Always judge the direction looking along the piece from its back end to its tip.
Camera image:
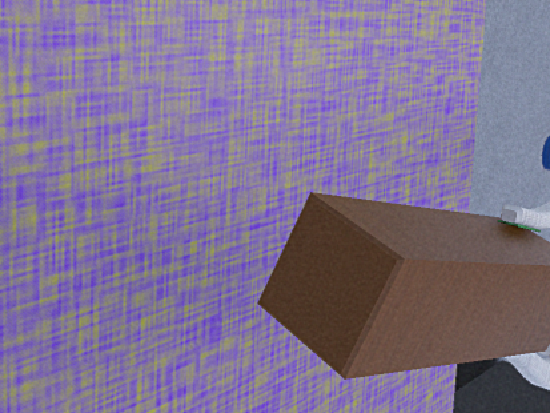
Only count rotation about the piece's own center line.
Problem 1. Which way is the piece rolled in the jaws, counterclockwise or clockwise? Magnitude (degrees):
17° counterclockwise
